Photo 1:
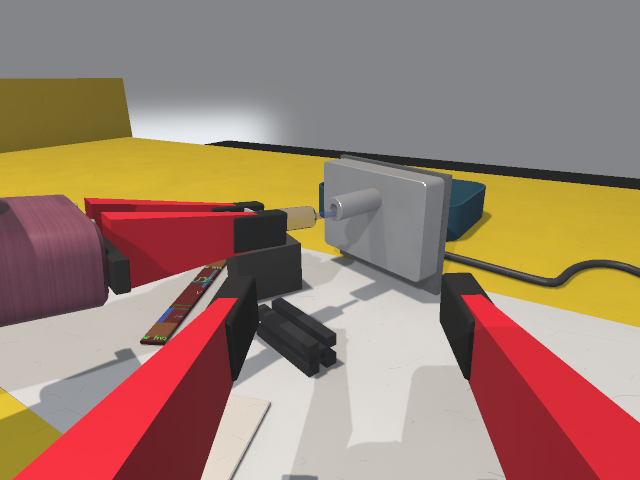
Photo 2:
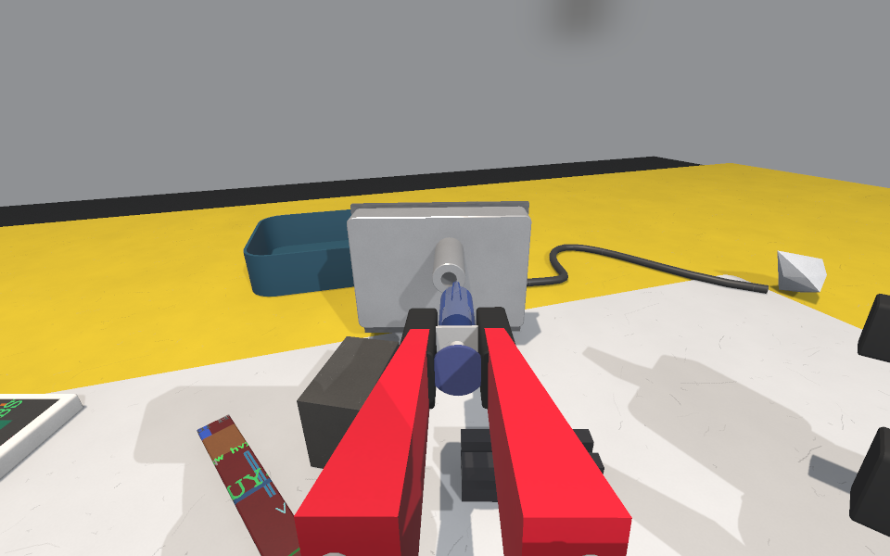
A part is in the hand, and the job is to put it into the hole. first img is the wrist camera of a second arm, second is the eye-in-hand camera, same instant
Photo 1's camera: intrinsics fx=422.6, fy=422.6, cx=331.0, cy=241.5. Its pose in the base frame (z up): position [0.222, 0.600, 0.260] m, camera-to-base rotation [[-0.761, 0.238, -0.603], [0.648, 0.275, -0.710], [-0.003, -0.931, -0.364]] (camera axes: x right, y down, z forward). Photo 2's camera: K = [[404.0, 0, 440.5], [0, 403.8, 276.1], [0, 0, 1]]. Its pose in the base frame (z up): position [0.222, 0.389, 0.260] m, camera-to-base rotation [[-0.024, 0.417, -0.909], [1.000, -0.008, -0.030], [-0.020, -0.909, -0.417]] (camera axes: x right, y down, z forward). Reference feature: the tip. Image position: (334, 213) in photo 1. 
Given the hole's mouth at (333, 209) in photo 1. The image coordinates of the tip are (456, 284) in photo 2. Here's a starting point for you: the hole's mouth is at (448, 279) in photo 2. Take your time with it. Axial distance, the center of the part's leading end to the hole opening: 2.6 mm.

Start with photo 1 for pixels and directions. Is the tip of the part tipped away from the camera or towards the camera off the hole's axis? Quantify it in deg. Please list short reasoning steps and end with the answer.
Tip at (334, 213)
30 mm back along its center line: (299, 218)
If it were straight, that would be at (299, 223)
The difference has a component of 1.0 px towards the camera
At about 0.87 px/mm, that's 1.0 / 0.87 = 1.1 mm
Its tail end leans asin(1.1 / 30) = 2° that way, so its tip points away from the camera
Final answer: 2° away
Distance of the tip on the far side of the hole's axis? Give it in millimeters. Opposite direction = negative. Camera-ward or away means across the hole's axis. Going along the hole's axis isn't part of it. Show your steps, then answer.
Photo 1: tip at (334, 213), hole at (333, 209)
Photo 2: tip at (456, 284), hole at (448, 279)
Let g be the gap along the axis, d the offset away from photo 1's camera, and s the offset downward in photo 1
s ≈ 3.1 mm
In photo 1 it looks 0.4 mm out along the axis: 0.78 g + 0.62 d = 0.4
In photo 2 it looks 3.6 mm across the axis (right is positive): -0.92 d + 0.4 s = 3.6
Solving: g = 2.6 mm, d = -2.6 mm
Final answer: -2.6
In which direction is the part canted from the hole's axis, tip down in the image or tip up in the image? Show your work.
Tip at (334, 213)
30 mm back along its center line: (299, 218)
If it were straight, that would be at (299, 223)
The difference has a component of 4.9 px up in the image
At about 1.56 px/mm, that's 4.9 / 1.56 = 3.1 mm
Its tail end leans asin(3.1 / 30) = 6° that way, so its tip points down in the image
Final answer: down
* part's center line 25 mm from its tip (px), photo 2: (456, 303)
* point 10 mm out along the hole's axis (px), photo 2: (448, 288)
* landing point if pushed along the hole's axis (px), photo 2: (456, 282)
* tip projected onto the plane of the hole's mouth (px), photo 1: (337, 213)
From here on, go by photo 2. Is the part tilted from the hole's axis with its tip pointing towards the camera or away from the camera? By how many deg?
6° away
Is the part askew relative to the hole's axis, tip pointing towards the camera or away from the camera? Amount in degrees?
6° away
